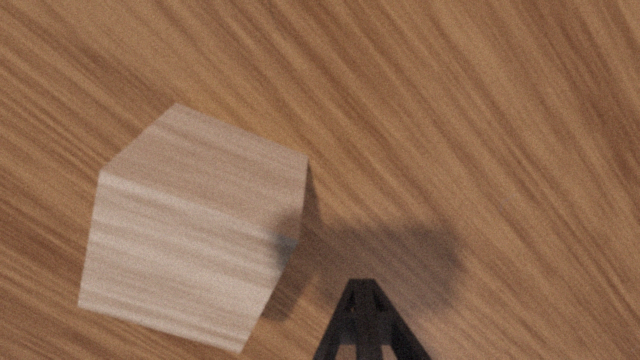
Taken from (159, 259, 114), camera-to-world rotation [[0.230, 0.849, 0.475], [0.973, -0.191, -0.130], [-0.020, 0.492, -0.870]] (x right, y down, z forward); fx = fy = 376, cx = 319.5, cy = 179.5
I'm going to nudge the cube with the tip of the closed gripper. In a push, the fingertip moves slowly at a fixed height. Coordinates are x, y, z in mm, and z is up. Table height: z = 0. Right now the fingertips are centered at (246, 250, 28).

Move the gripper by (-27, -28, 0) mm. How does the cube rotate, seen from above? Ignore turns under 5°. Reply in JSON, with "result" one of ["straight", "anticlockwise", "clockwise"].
{"result": "anticlockwise"}

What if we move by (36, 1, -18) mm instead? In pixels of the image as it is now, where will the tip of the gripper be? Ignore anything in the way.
(376, 316)

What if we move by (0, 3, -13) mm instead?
(368, 256)

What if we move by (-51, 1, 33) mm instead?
(330, 215)

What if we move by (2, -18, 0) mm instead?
(307, 300)

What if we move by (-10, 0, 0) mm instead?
(356, 264)
